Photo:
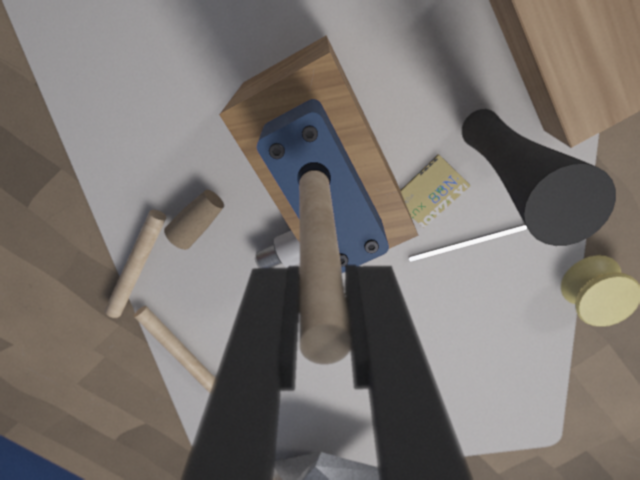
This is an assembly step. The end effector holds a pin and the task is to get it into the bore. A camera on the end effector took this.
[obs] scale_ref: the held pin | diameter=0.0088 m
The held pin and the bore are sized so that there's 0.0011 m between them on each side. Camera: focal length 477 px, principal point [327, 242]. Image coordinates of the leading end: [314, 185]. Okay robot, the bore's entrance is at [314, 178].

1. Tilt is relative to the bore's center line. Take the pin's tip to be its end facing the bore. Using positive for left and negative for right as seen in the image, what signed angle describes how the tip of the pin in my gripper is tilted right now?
2°
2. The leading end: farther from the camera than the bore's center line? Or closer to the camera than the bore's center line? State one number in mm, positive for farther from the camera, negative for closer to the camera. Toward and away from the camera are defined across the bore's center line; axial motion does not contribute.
-3
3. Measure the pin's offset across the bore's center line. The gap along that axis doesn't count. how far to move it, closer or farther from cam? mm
farther, 3 mm
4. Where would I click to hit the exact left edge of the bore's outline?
[297, 177]
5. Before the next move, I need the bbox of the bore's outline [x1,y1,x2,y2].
[297, 161, 330, 193]
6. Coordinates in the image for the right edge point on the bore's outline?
[331, 178]
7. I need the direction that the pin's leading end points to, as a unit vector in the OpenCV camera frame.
[-0.05, -0.49, 0.87]
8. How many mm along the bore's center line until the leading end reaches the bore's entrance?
13 mm
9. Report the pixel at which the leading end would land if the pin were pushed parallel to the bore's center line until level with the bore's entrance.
[314, 169]
